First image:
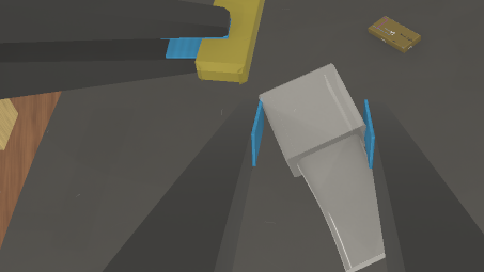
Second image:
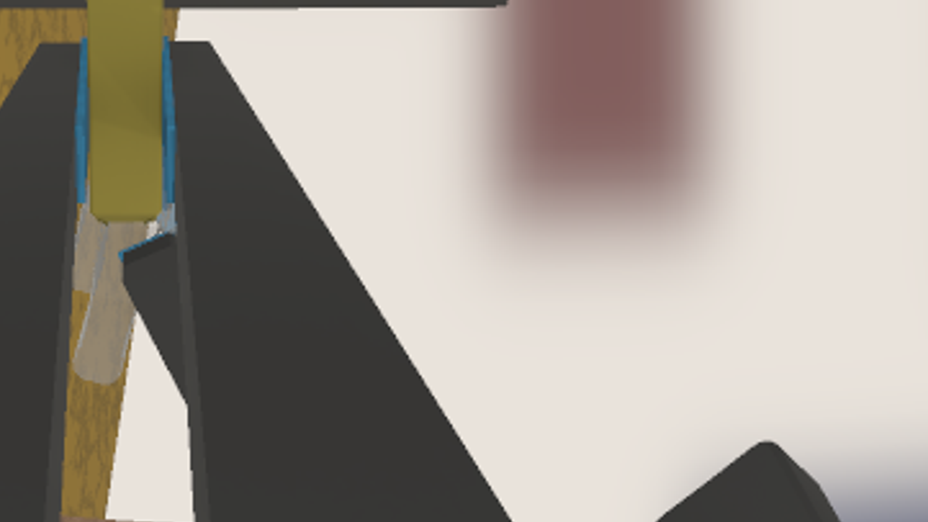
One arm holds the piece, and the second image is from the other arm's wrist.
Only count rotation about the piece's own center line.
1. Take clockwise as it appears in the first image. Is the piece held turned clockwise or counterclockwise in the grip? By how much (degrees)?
counterclockwise, 9 deg
